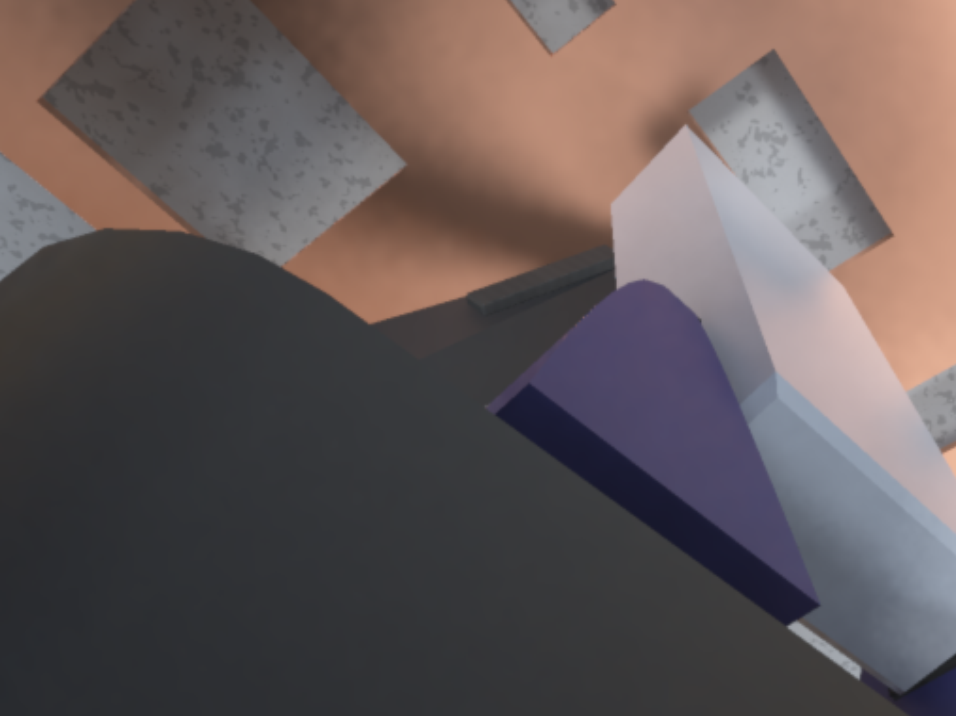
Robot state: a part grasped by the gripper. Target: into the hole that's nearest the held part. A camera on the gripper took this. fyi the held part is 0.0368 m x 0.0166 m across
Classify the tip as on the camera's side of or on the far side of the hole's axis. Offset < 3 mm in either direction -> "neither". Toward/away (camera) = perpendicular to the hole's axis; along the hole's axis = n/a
far side

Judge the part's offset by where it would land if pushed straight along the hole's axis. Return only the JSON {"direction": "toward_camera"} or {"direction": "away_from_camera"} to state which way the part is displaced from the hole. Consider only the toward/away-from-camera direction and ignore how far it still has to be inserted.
{"direction": "away_from_camera"}

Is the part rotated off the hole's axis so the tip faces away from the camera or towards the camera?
away

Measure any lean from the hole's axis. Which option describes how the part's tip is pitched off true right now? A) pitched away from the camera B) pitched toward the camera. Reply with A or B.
A

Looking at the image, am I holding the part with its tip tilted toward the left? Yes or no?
Yes

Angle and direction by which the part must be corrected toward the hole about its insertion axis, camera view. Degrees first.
8° clockwise

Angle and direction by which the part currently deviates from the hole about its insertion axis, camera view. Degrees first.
8° counterclockwise

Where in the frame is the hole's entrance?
(795, 176)

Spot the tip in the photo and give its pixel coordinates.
(731, 244)

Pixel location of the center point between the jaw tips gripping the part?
(795, 454)

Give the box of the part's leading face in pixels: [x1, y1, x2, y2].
[621, 134, 832, 340]

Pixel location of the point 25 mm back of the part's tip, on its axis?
(753, 304)

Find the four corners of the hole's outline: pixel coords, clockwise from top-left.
(686, 112), (773, 48), (894, 235), (813, 285)

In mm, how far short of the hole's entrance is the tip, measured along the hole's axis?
11.0 mm

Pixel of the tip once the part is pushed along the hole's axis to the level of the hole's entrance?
(732, 216)

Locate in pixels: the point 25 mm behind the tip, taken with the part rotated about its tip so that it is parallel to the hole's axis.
(728, 322)

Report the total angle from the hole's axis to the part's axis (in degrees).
10
